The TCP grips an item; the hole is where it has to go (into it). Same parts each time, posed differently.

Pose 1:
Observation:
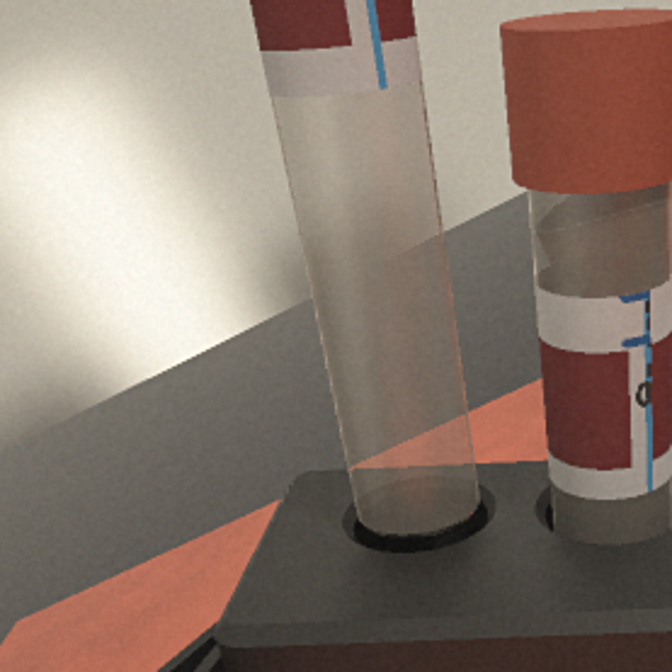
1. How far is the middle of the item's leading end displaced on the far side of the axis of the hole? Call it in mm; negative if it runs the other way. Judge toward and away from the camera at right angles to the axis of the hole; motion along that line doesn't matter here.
-2.5

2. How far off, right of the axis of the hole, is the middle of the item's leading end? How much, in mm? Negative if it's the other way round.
0.0
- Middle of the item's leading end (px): (420, 511)
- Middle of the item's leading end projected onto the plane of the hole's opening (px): (421, 520)

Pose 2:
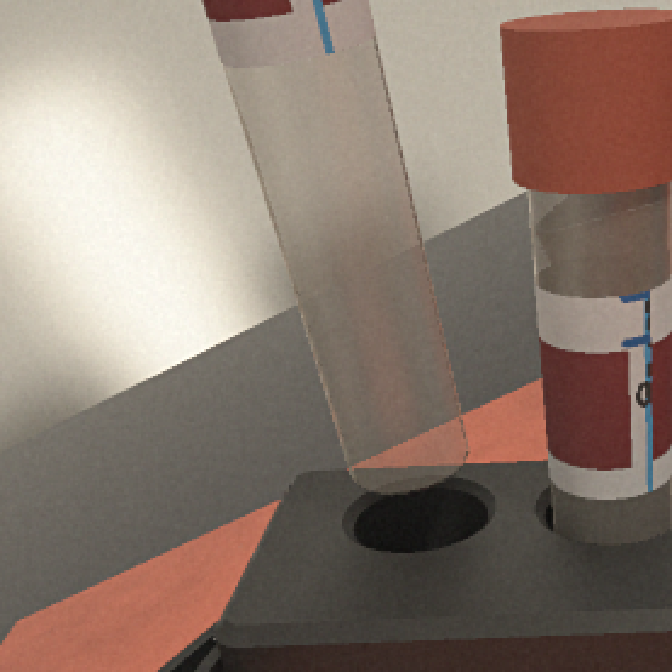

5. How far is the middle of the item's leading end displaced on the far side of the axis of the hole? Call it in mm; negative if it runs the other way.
+2.9

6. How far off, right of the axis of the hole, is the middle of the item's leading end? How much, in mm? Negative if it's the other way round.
-0.1
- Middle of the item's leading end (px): (411, 465)
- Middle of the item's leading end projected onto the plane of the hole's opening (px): (417, 502)
